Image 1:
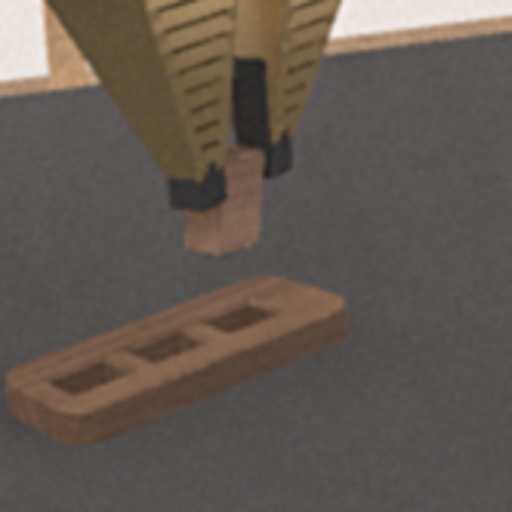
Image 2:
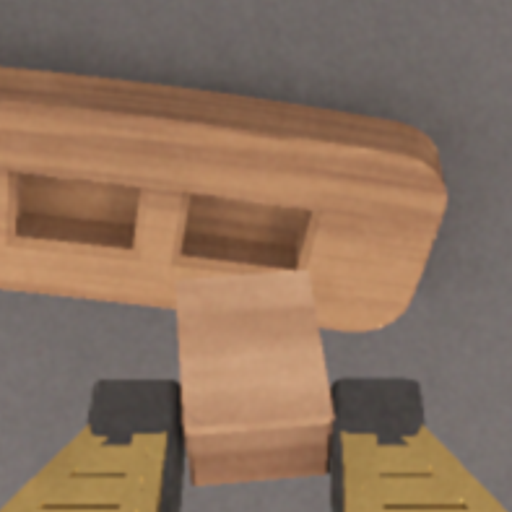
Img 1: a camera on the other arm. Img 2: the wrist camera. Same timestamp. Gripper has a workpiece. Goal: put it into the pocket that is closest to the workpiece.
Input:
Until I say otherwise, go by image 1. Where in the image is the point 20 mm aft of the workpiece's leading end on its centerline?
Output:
(225, 158)
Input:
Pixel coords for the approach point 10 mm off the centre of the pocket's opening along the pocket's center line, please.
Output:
(237, 274)
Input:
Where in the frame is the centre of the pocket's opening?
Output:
(239, 316)
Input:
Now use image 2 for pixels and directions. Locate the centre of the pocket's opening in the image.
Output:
(244, 238)
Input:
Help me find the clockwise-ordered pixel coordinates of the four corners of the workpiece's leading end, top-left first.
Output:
(180, 280), (302, 270), (302, 323), (185, 333)
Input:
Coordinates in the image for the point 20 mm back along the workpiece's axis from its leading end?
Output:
(259, 443)
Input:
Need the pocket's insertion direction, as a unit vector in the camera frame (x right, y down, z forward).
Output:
[-0.01, -0.79, 0.61]
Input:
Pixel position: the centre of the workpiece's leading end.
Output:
(242, 302)
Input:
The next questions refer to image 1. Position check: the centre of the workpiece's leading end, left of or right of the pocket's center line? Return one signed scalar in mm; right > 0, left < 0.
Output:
-3
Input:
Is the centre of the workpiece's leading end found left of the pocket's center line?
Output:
yes
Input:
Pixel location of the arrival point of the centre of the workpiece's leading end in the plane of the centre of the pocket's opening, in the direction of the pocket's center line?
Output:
(226, 312)
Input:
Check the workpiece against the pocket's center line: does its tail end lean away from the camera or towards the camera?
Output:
away
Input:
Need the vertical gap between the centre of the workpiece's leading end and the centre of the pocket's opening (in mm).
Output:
16 mm
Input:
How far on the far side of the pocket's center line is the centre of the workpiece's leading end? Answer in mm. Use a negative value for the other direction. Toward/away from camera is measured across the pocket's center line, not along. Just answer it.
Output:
3
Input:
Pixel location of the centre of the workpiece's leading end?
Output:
(222, 246)
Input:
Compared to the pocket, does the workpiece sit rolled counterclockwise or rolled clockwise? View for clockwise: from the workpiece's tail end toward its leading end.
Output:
counterclockwise
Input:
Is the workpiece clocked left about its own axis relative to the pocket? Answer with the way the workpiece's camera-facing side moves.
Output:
no
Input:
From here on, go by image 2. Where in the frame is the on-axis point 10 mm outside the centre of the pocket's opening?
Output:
(243, 292)
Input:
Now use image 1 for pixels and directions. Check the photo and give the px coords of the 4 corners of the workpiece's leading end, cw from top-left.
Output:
(188, 249), (225, 236), (255, 243), (219, 256)
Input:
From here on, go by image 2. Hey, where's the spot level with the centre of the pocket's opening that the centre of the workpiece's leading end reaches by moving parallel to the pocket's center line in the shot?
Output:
(245, 213)
